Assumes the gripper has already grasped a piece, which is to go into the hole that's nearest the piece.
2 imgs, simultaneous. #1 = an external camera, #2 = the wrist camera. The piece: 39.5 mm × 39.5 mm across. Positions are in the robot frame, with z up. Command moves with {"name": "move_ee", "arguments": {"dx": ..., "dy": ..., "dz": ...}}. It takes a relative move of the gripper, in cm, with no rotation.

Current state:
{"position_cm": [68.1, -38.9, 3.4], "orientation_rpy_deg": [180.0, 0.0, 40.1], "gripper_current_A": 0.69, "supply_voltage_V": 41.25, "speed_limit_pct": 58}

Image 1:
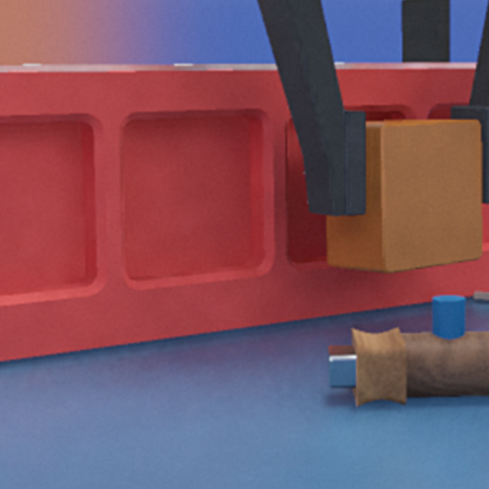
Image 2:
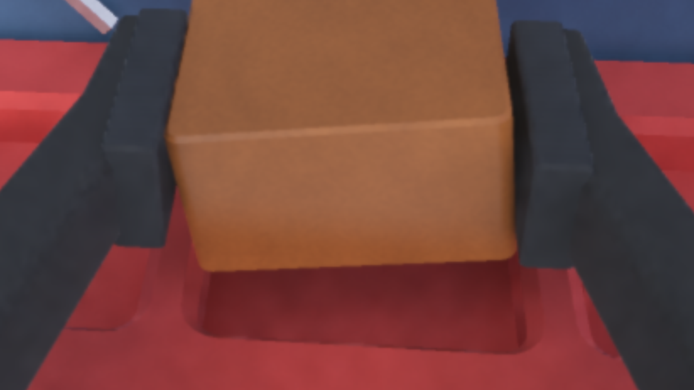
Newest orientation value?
[180.0, 0.0, 40.1]
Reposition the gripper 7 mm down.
{"name": "move_ee", "arguments": {"dx": 0.0, "dy": 0.0, "dz": -0.7}}
